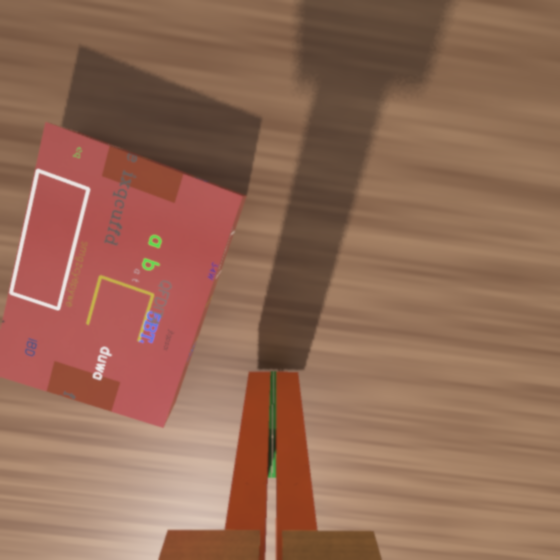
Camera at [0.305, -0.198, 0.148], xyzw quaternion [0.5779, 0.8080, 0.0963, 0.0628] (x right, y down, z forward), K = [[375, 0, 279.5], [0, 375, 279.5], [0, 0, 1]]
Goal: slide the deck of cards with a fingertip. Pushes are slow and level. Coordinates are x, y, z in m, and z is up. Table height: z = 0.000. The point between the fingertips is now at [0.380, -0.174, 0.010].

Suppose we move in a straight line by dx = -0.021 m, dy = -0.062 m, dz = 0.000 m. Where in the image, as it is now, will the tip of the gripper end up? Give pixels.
[136, 296]

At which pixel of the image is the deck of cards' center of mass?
[120, 283]

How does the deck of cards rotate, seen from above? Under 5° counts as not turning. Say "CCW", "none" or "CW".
none

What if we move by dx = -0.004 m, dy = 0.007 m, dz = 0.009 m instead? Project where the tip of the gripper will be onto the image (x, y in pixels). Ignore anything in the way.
[294, 399]
